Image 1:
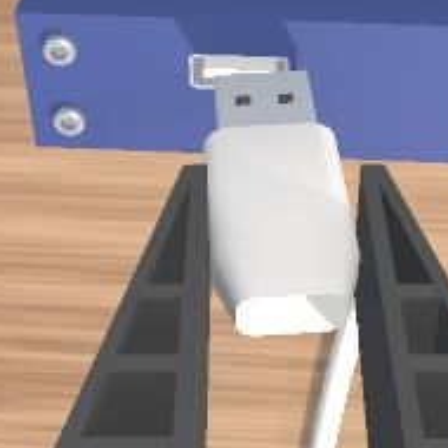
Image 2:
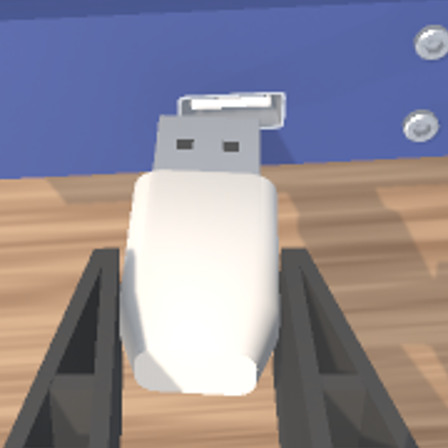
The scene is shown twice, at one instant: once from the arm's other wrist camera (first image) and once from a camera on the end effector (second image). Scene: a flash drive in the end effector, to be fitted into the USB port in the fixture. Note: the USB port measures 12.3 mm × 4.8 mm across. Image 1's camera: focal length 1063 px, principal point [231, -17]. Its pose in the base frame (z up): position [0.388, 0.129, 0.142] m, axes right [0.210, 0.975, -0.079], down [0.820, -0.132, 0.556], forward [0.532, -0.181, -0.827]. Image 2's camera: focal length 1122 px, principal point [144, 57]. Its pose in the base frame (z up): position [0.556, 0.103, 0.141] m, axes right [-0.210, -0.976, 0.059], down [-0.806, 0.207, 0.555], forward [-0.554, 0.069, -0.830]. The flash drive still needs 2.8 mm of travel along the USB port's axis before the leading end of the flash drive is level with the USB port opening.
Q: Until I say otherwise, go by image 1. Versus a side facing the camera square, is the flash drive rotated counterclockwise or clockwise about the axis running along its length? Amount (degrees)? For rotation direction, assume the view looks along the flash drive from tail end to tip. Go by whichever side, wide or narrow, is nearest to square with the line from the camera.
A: 6° clockwise
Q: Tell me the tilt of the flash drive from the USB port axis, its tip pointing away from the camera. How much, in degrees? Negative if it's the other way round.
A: 1
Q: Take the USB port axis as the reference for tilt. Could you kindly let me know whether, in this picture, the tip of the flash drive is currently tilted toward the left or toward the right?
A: The tip is tilted toward the left.
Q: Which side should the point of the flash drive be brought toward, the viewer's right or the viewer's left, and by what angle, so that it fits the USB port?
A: The viewer's right, 8°
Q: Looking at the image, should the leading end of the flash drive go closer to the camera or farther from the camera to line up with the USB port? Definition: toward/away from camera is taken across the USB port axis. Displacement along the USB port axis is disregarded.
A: Farther
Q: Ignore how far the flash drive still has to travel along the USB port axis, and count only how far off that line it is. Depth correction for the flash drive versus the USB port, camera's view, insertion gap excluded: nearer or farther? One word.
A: farther
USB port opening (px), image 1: [239, 72]
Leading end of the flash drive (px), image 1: [260, 84]
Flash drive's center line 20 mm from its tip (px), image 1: [275, 195]
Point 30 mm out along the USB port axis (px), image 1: [218, 245]
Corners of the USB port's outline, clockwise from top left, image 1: [191, 56], [285, 59], [285, 88], [193, 85]
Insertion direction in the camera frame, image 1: [0.08, -0.56, 0.83]
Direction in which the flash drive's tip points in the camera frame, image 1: [-0.06, -0.55, 0.83]
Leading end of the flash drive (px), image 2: [209, 130]
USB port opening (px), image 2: [231, 112]
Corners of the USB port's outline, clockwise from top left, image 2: [181, 99], [282, 94], [280, 125], [181, 130]
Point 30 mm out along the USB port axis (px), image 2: [268, 291]
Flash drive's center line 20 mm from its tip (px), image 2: [202, 247]
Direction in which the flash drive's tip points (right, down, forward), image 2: [0.08, -0.56, 0.82]
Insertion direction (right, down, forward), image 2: [-0.06, -0.56, 0.83]
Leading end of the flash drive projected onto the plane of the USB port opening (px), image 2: [206, 116]
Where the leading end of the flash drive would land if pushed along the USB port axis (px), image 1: [261, 71]
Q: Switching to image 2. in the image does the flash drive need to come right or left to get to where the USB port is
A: right
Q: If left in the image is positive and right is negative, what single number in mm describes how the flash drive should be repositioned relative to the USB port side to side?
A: -3.0 mm
